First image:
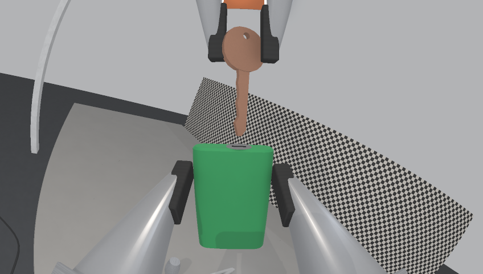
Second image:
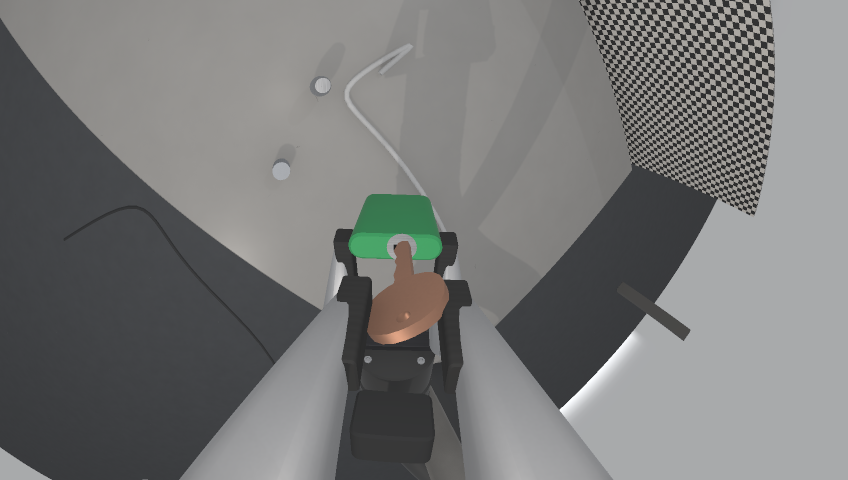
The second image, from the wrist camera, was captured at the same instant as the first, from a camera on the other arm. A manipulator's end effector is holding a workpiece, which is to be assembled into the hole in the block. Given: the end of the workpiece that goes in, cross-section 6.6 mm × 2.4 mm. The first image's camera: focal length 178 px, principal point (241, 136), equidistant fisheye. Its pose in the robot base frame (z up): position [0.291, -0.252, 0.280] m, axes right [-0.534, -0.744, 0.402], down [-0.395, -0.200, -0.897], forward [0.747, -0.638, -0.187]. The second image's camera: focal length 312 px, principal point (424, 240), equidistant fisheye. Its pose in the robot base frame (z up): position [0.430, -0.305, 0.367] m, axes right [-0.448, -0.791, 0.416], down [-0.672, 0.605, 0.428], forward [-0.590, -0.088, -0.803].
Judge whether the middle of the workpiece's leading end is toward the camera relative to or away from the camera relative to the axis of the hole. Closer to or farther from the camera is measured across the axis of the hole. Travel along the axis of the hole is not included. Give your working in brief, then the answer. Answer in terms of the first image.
The first image: leading end at (238, 135), hole at (238, 146)
The second image: leading end at (401, 244), hole at (401, 247)
Let g be the gap along the axis, d the offset away from the first image's camera, and s the offset to the right in the first image
s ≈ -0.3 mm
In the first image it looks 5.3 mm out along the axis: 0.97 g + 0.22 d = 5.3
In the second image it looks -1.3 mm out along the axis: 0.43 g - 0.9 d + 0.04 s = -1.3
Solving: g = 4.6 mm, d = 3.6 mm
Answer: away
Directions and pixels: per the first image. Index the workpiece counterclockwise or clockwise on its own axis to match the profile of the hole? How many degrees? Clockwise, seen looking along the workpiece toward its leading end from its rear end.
clockwise, 29°
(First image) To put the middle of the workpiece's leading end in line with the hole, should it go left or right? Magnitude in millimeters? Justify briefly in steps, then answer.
Leading end at (238, 135), hole at (238, 146)
Gap along the axis ≈ 4.6 mm
Pushed straight in, it lands at (238, 144)
Its miss has a component of 0.6 px left
Scale that way ≈ 2.0 px/mm
Offset = 0.6 / 2.0 = 0.3 mm
Answer: right, 0.3 mm
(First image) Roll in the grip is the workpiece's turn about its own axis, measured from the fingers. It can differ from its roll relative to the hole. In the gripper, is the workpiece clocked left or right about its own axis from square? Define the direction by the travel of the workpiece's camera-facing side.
right
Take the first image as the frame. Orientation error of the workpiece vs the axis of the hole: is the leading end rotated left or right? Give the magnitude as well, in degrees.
left, 1°
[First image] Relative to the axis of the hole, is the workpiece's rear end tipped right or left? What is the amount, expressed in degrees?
right, 1°
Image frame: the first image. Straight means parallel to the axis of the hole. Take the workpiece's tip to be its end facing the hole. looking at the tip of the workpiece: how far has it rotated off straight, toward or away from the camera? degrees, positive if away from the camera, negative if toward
-3°
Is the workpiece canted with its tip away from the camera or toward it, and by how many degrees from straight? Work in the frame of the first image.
Tip toward the camera, 3°
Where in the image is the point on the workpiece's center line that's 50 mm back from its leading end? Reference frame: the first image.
(244, 40)
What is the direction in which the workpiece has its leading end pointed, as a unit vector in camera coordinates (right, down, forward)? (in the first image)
[-0.06, 0.99, 0.12]
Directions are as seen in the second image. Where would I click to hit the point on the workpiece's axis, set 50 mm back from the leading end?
(405, 315)
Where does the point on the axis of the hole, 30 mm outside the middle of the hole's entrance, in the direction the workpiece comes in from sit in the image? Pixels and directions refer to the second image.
(401, 285)
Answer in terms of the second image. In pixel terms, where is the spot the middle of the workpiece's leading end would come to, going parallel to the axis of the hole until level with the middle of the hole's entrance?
(401, 239)
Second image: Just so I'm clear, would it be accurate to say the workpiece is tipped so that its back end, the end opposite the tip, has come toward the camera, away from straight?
Yes
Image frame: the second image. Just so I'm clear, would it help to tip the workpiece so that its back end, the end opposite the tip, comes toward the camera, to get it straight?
No
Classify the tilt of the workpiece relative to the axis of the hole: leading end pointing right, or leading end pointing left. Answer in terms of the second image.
left
